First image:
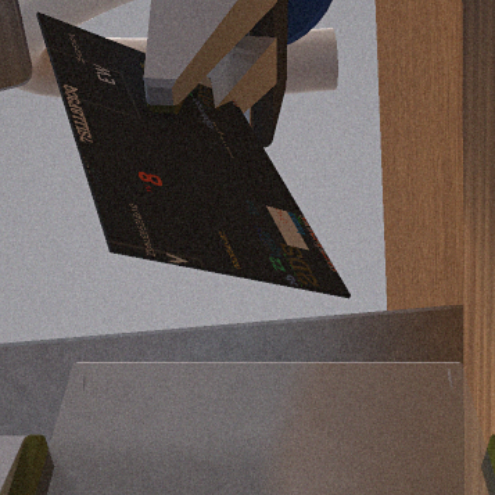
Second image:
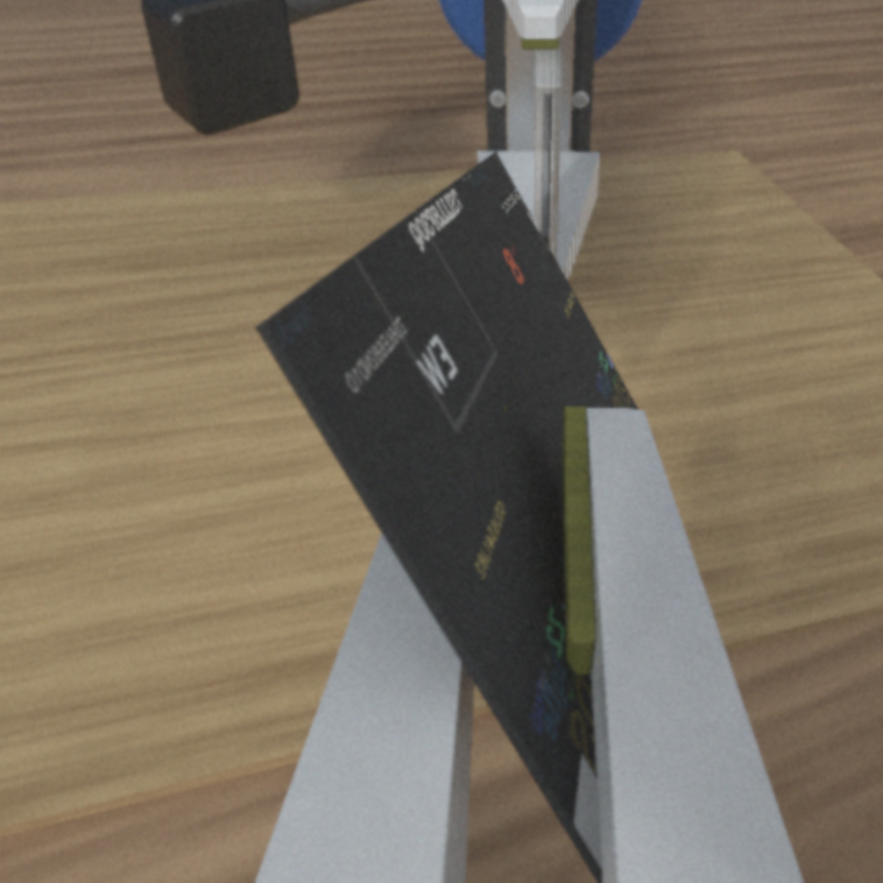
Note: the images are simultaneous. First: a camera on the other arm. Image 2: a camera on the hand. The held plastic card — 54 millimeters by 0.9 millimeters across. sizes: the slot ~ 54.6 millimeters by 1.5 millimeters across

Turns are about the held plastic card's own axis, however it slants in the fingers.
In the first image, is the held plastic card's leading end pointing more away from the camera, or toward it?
Toward
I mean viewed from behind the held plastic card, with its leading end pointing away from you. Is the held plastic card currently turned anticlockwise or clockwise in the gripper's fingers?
Anticlockwise
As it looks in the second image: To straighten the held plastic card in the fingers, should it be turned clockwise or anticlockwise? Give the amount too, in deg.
30° clockwise
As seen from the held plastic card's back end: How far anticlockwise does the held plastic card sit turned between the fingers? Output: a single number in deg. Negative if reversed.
30
